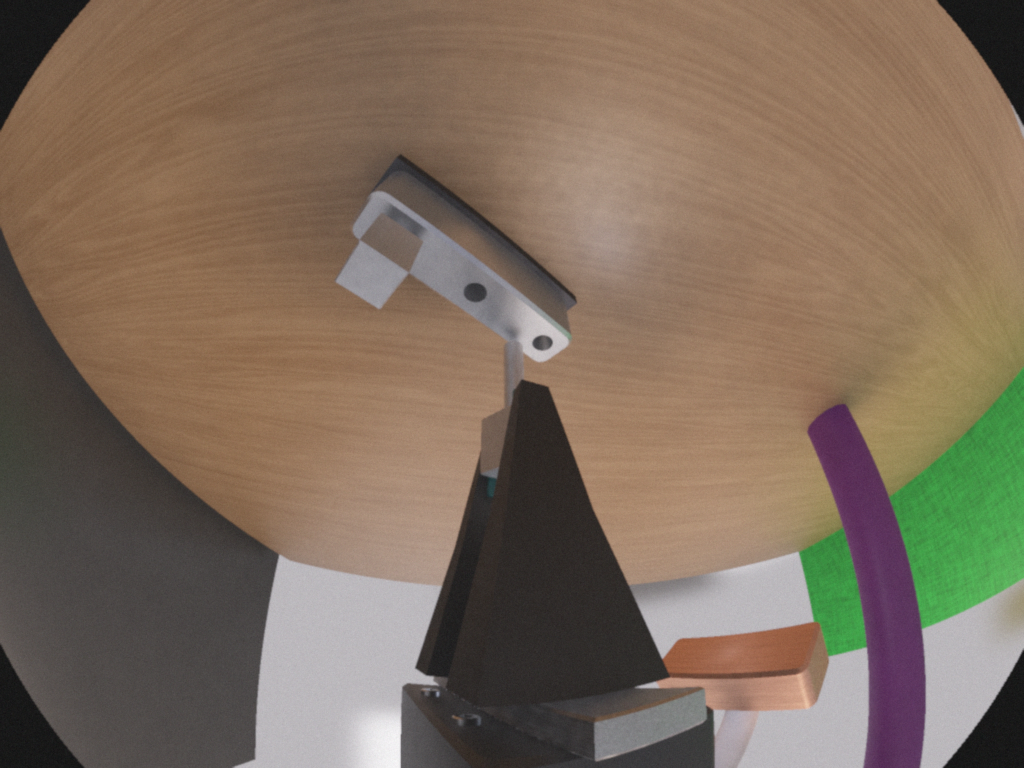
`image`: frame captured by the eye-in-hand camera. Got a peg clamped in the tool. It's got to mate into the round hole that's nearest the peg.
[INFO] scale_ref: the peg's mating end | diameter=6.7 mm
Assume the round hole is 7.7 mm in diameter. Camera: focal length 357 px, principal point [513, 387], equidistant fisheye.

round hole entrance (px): [542, 343]
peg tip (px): [513, 344]
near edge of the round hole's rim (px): [542, 335]
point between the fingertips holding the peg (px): [513, 411]
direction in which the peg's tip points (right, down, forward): [-0.02, -0.86, 0.51]
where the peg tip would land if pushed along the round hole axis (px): [513, 338]
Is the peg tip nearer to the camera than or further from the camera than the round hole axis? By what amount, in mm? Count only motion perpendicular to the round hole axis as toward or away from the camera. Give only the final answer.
nearer, 2.7 mm
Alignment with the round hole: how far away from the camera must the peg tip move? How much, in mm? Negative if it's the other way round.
2.7
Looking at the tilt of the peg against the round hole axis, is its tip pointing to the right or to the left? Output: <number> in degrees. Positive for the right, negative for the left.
0
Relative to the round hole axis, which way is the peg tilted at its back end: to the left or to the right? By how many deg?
0°
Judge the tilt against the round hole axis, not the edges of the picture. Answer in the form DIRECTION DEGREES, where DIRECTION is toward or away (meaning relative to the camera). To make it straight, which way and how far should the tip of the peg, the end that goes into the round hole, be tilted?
away 10
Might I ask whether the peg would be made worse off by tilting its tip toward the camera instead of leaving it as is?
Yes
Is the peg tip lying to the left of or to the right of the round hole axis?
left
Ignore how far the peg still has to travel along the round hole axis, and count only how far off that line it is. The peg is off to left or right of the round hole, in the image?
Left
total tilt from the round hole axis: 10°
